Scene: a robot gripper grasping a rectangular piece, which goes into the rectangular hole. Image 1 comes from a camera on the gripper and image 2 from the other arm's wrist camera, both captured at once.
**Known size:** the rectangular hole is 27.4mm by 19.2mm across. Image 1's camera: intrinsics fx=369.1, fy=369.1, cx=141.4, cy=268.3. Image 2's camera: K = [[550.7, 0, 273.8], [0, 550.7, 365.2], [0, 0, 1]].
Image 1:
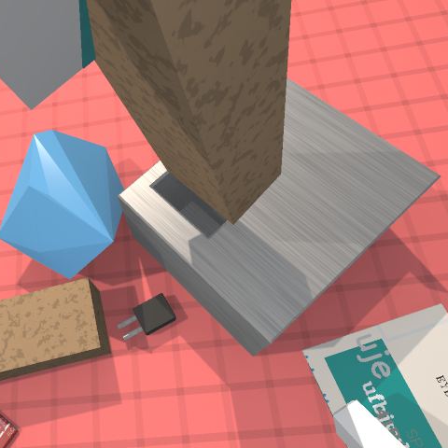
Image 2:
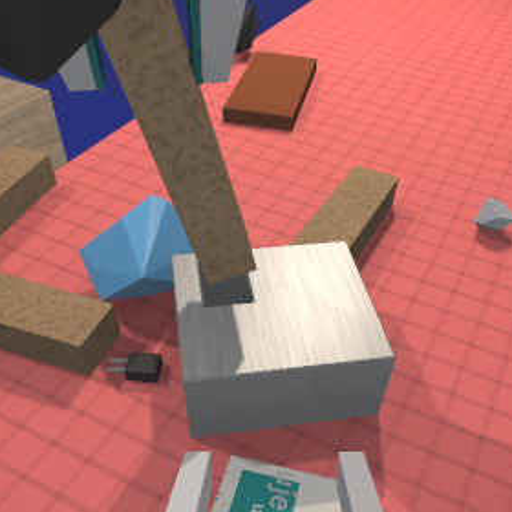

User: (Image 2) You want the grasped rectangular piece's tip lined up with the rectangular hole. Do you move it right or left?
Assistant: Left

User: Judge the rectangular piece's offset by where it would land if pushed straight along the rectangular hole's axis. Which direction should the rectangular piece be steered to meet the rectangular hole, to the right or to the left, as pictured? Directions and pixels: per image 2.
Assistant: It should be steered to the left.

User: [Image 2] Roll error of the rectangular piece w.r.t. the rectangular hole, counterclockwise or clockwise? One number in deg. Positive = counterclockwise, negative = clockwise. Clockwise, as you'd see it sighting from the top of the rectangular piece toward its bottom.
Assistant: 1

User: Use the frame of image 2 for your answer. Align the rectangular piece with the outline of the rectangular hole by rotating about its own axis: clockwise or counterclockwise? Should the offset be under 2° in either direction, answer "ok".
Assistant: ok

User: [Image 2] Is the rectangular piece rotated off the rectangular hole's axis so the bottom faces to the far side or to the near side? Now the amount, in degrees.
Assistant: 1° to the far side

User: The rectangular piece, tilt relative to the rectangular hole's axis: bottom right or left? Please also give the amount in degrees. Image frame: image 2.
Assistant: 15° right

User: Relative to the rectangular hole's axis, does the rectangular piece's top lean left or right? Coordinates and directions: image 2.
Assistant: Left

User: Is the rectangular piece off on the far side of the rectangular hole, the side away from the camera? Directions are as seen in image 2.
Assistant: No

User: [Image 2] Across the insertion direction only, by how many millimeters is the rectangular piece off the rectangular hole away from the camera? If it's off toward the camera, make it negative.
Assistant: -7.3 mm
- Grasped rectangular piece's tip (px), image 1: (220, 171)
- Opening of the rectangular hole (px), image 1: (199, 192)
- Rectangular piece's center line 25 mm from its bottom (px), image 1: (206, 127)
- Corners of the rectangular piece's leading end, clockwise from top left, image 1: (209, 122), (281, 174), (233, 225), (166, 169)
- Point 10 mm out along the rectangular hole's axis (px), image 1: (200, 175)
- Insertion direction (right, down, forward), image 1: [0.13, 0.33, 0.93]
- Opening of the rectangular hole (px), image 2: (224, 280)
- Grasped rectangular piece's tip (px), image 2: (227, 254)
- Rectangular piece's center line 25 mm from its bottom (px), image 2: (206, 198)
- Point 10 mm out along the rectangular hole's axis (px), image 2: (224, 261)
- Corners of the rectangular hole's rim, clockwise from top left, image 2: (198, 261), (243, 257), (253, 301), (204, 306)
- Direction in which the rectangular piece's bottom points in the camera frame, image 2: [0.22, 0.61, 0.76]
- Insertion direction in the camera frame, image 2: [-0.04, 0.65, 0.76]
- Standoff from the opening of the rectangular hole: 1.91 cm
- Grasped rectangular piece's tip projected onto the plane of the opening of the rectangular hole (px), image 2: (228, 292)
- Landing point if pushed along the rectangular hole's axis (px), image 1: (216, 204)

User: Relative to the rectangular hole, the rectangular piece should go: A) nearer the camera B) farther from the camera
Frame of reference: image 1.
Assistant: B

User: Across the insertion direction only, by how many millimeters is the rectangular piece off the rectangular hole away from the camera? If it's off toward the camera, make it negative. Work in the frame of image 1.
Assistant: -4.4 mm

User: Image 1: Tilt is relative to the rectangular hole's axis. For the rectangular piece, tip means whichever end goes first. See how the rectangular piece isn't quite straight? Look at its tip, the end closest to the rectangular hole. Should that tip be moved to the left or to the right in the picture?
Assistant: Left

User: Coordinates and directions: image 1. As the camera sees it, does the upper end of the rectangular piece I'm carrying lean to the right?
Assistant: No
